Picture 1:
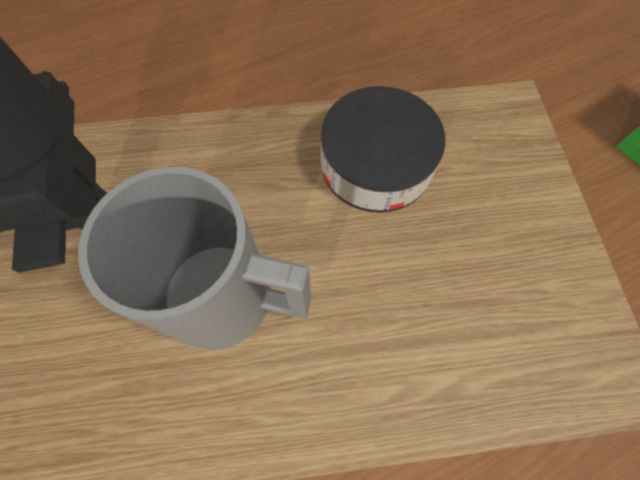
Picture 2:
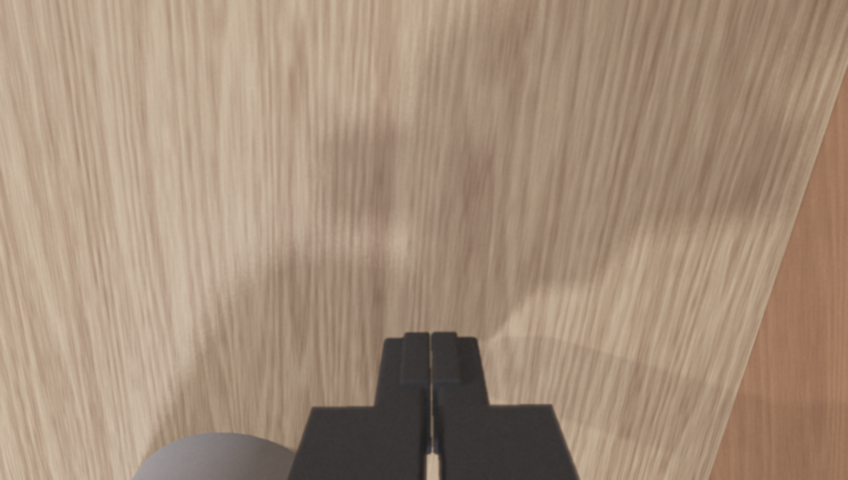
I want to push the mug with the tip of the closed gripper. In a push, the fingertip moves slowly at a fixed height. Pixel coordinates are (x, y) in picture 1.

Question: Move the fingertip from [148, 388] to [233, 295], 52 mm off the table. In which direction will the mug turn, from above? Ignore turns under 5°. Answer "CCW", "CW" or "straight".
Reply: CCW
